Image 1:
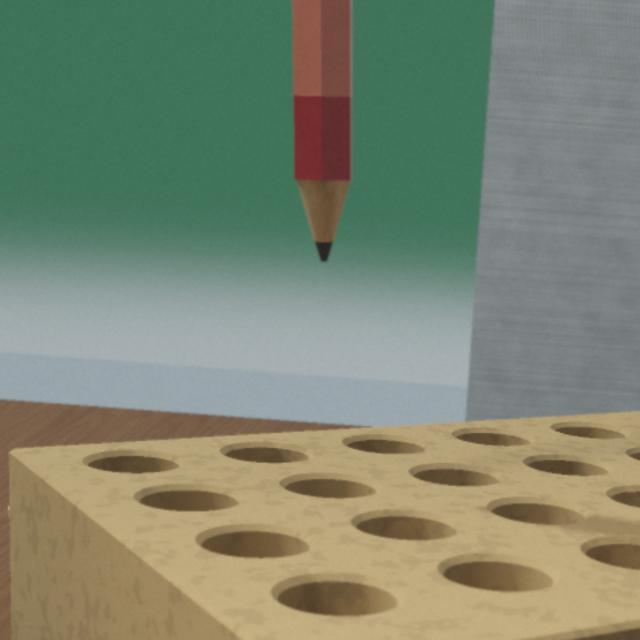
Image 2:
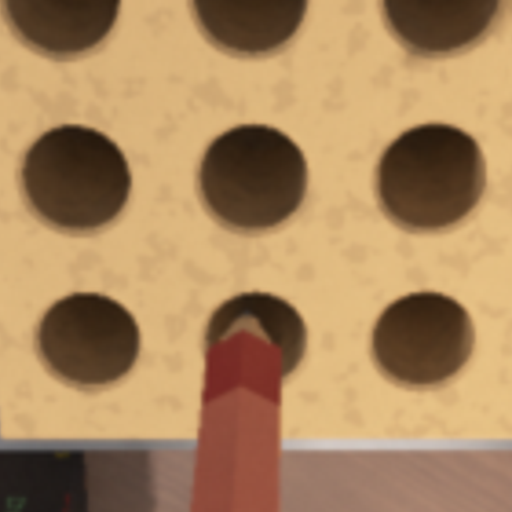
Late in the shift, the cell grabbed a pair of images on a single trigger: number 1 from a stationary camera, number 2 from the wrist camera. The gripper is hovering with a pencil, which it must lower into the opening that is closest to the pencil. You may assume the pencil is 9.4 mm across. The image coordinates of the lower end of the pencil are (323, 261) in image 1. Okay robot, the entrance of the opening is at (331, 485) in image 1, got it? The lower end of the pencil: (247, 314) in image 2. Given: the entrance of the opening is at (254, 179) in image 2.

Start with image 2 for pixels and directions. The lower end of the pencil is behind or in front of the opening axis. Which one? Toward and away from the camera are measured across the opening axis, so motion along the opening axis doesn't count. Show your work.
Image 2: leading end at (247, 314), opening at (254, 179)
Image 1: leading end at (323, 261), opening at (331, 485)
Let g be the gap along the axis, d the offset away from image 2's camera, and s the offset to the right in image 2
s ≈ 0.2 mm
In image 2 it looks 15.0 mm out along the axis: 0.35 g + 0.94 d = 15.0
In image 1 it looks 33.6 mm out along the axis: 0.97 g - 0.1 d - 0.23 s = 33.6
Solving: g = 35.0 mm, d = 2.9 mm
Answer: behind

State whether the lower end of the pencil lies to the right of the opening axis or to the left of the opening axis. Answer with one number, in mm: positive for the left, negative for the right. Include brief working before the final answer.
Leading end at (247, 314), opening at (254, 179)
Gap along the axis ≈ 35.1 mm
Pushed straight in, it lands at (254, 201)
Its miss has a component of 1.8 px to the right
Scale that way ≈ 7.54 px/mm
Offset = 1.8 / 7.54 = 0.2 mm
Answer: -0.2

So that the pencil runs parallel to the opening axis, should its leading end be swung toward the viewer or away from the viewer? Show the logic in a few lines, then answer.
If it were straight, the pencil would be seen about 25° from end-on
It's seen about 28° from end-on
Its back end leans 28 - 25 = 3° away from the viewer, so its leading end points toward the viewer
Answer: away

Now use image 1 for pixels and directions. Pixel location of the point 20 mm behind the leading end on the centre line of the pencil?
(323, 124)

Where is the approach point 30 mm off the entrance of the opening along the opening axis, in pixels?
(339, 295)

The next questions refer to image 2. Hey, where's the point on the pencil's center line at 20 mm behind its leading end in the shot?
(242, 405)

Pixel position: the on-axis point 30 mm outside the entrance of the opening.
(248, 271)

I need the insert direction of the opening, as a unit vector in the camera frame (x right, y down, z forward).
[0.02, -0.57, 0.82]

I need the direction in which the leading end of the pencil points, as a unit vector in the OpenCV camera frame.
[0.02, -0.61, 0.79]

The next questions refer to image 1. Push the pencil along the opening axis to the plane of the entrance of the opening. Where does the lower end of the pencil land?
(314, 486)
